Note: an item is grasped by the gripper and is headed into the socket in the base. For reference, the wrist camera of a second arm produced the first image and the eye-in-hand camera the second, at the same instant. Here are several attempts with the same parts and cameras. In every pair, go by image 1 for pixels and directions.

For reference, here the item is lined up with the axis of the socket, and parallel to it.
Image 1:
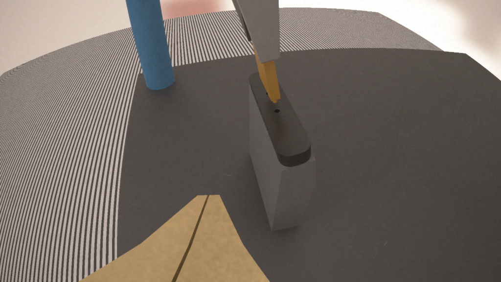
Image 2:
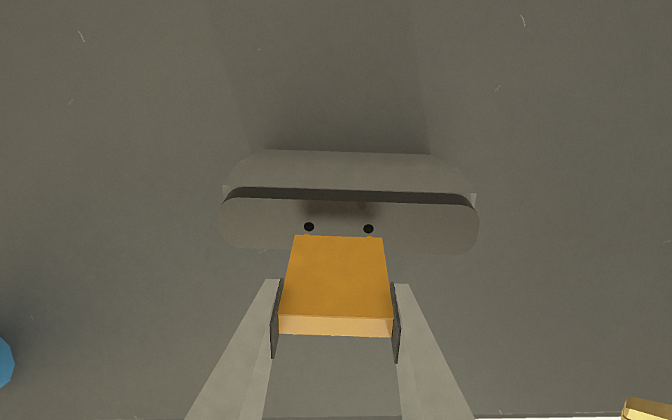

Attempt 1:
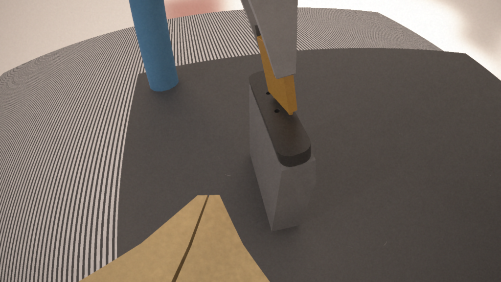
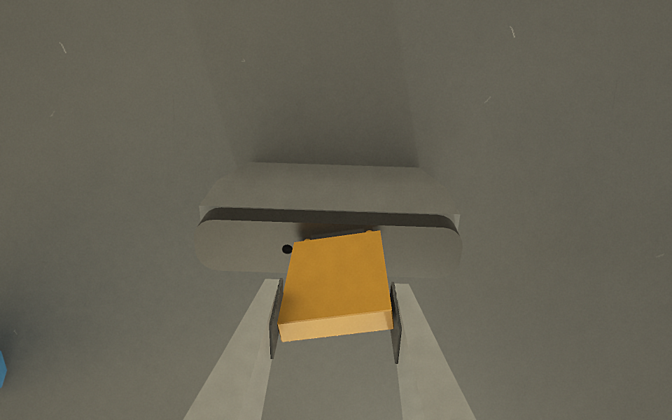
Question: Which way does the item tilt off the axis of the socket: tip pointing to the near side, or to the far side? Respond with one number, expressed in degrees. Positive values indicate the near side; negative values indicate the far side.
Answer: 0.0
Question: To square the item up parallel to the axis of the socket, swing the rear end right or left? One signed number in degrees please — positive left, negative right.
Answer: 0.0
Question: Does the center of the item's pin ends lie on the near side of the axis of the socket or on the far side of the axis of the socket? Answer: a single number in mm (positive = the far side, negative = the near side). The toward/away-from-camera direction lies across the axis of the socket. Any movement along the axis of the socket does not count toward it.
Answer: -8.6
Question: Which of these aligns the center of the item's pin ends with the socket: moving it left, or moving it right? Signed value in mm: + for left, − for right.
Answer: 9.4
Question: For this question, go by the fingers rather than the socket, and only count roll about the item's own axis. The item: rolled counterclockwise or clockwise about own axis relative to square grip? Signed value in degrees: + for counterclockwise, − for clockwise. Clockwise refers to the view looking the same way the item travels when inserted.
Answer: 11.1
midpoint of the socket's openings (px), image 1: [272, 101]
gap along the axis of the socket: 0.2 mm
